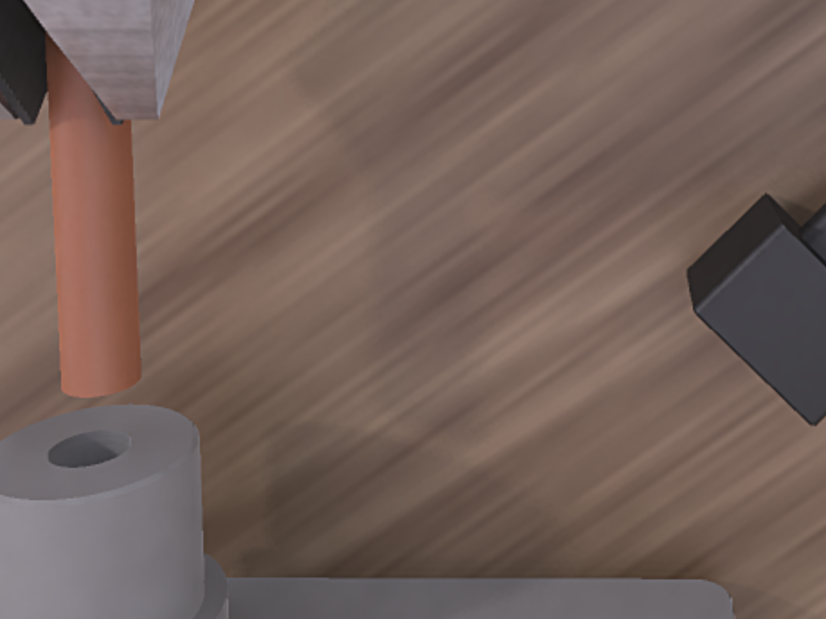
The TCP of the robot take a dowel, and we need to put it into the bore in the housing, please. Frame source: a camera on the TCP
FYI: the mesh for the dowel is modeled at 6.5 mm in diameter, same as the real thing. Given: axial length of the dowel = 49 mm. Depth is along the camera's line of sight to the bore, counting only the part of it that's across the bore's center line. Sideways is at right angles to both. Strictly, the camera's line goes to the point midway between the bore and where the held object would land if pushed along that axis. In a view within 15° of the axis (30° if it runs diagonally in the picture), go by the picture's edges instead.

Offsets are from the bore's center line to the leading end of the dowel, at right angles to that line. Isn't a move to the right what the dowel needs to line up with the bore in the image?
No

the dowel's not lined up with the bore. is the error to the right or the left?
to the right

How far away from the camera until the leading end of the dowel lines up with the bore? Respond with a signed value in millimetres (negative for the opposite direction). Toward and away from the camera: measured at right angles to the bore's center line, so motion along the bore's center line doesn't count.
0.7

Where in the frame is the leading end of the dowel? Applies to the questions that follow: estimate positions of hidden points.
(102,381)

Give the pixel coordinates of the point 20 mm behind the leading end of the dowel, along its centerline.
(92,159)

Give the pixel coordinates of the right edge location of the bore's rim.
(131,440)

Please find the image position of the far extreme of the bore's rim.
(89,431)

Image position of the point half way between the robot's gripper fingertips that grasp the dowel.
(94,67)

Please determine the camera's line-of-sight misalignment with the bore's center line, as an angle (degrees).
65°

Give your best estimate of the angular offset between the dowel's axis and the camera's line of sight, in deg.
68°

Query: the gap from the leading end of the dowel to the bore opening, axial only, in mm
6.3 mm

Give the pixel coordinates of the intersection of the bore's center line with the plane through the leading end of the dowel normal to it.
(87,380)

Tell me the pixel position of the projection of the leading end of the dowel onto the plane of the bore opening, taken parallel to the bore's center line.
(104,449)
